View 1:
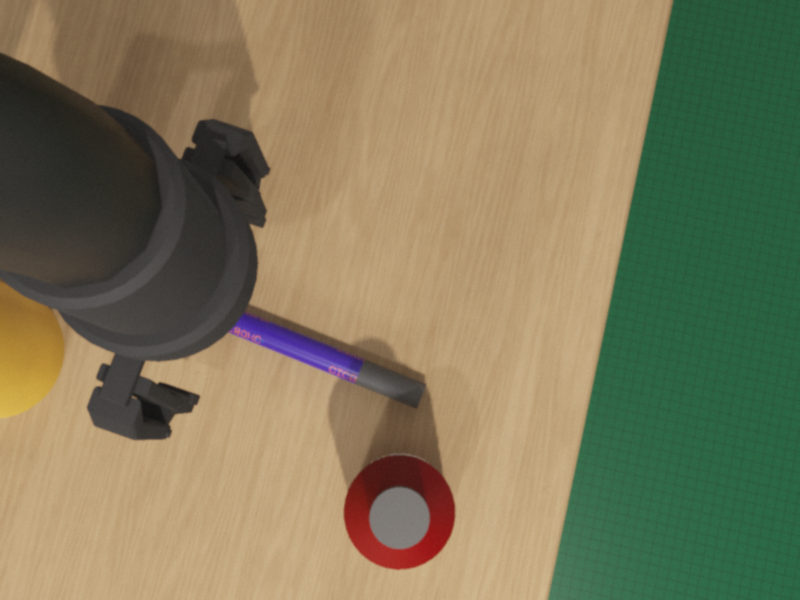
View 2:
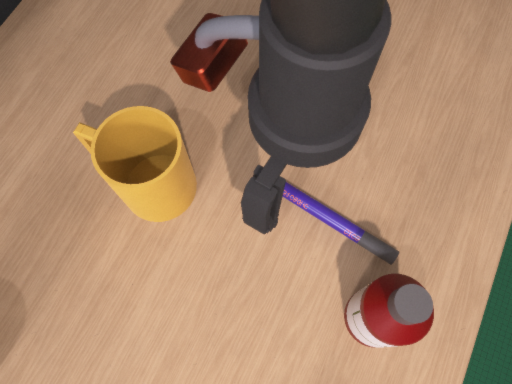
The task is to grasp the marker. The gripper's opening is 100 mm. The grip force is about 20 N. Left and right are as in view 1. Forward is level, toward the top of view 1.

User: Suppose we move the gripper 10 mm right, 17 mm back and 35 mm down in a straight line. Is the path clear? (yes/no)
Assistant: yes
